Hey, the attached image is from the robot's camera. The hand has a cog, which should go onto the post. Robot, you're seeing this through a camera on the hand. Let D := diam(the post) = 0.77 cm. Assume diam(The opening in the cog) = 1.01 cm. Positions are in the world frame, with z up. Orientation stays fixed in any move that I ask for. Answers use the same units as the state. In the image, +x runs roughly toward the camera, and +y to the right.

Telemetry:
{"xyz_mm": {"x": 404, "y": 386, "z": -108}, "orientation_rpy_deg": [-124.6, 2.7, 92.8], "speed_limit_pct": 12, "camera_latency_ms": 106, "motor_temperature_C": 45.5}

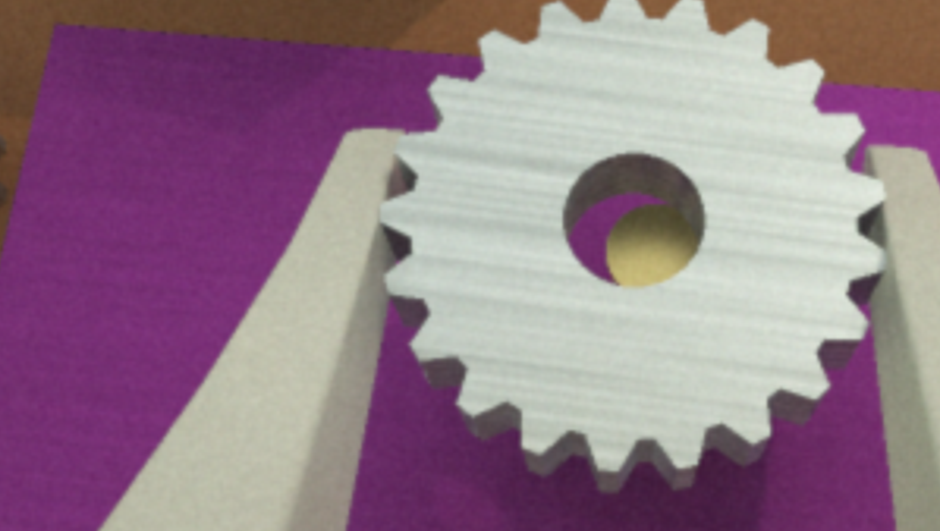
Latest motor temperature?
45.5 C
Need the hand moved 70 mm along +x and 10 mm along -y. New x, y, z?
{"x": 474, "y": 376, "z": -108}
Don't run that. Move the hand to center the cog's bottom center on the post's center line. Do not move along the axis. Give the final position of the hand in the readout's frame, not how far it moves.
{"x": 403, "y": 388, "z": -108}
